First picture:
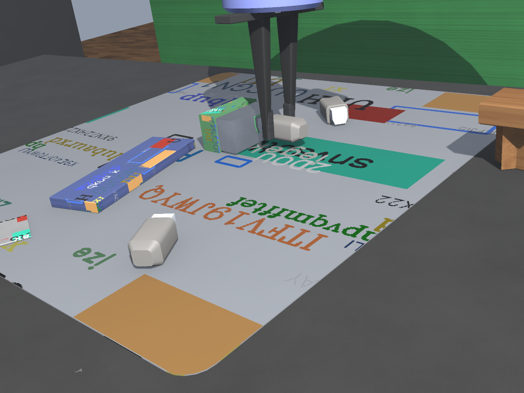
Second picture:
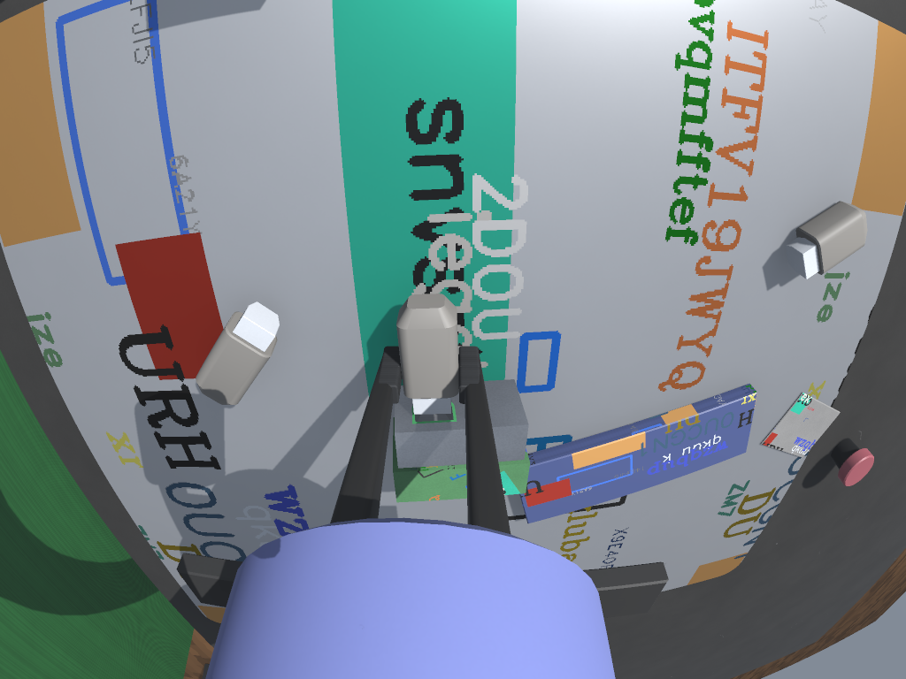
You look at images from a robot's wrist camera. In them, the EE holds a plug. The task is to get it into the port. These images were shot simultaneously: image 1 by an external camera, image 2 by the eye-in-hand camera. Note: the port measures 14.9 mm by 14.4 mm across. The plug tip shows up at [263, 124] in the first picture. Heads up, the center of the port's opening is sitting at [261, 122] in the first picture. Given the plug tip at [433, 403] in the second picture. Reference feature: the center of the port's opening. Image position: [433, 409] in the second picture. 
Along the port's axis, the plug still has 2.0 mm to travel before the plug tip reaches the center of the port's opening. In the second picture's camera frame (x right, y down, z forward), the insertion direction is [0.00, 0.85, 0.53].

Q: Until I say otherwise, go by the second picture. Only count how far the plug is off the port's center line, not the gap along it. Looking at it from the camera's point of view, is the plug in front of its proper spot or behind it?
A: behind
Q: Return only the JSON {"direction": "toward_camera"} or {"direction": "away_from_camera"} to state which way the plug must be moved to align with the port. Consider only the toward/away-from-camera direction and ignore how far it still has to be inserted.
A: {"direction": "toward_camera"}
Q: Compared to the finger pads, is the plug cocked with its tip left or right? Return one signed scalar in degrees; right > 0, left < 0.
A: 2
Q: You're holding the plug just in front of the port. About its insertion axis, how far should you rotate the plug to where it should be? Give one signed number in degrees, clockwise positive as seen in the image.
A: -5°
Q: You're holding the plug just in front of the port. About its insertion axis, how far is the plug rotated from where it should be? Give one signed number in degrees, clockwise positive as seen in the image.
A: +5°
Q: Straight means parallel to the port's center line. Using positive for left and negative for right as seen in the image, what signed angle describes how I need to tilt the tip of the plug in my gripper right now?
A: 2°
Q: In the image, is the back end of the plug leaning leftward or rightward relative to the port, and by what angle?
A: Leftward, 2°
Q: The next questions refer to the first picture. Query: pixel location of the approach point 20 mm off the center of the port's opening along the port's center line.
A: [278, 125]
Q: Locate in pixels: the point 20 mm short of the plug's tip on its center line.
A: [280, 127]
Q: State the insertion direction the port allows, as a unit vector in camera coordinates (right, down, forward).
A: [-0.74, -0.19, 0.64]
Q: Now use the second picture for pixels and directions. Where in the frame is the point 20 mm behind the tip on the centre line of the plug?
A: [430, 361]
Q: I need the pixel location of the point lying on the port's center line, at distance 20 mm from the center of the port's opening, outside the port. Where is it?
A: [432, 368]
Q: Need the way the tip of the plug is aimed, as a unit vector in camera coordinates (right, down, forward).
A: [0.03, 0.86, 0.52]
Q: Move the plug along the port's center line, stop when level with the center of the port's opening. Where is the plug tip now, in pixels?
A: [433, 407]
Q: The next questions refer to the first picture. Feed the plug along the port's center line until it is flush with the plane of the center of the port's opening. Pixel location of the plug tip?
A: [261, 124]
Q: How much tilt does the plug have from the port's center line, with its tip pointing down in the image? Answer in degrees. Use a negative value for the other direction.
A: 0
